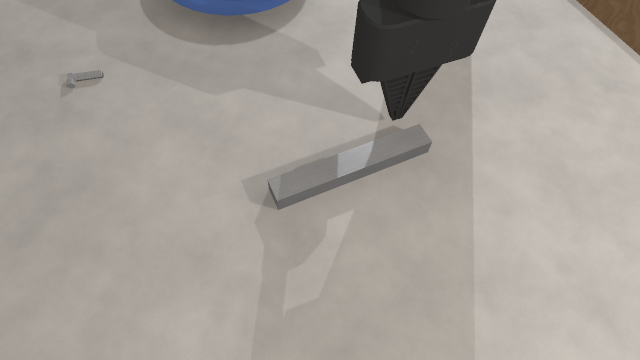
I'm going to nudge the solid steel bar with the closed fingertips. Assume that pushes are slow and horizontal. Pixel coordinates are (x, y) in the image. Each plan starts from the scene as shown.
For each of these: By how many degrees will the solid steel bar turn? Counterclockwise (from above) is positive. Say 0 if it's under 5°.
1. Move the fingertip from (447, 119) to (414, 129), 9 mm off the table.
0
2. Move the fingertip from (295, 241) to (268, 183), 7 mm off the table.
-16
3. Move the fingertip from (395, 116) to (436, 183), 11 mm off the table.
-37
